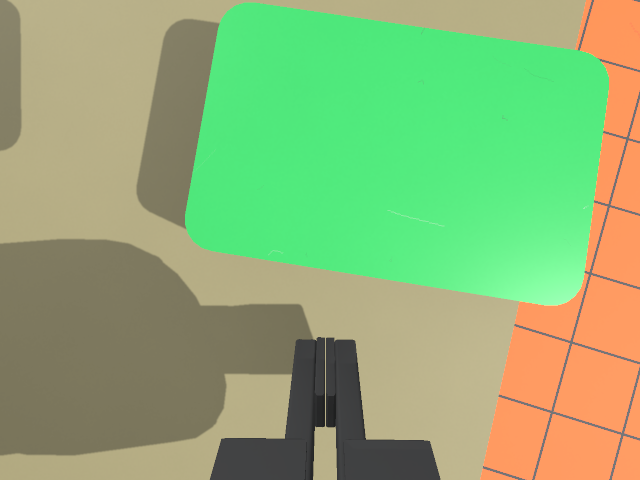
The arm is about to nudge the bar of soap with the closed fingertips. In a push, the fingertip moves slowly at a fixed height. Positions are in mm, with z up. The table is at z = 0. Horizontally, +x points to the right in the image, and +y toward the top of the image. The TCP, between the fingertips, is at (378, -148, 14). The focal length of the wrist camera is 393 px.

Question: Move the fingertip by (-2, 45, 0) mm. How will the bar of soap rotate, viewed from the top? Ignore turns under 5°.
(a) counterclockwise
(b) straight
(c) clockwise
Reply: c

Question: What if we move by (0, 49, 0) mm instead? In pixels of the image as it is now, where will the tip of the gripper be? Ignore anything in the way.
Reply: (325, 164)

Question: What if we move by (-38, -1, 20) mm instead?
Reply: (144, 379)
